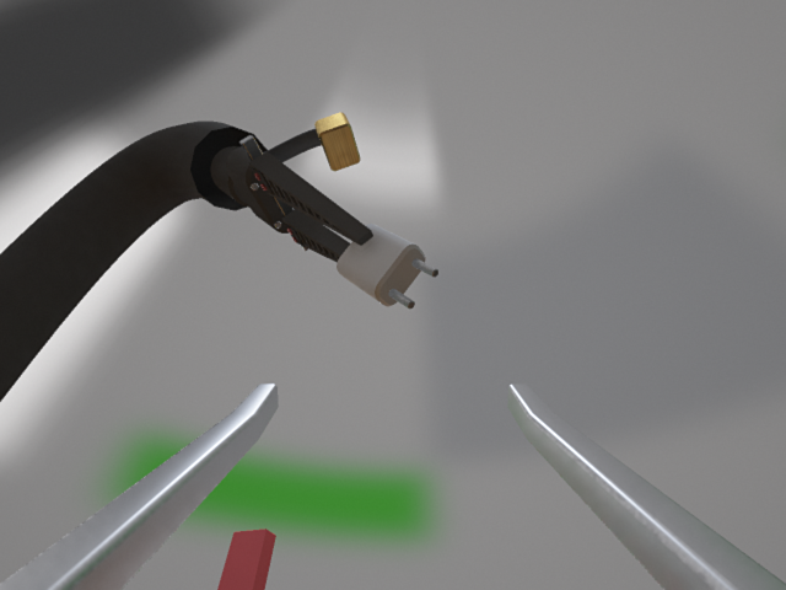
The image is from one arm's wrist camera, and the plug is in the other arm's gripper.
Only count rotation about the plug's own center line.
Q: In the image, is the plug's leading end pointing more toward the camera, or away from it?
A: Toward
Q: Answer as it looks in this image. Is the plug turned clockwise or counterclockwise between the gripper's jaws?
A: Counterclockwise
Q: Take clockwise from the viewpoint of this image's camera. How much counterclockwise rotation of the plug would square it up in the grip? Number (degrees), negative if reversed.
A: -17
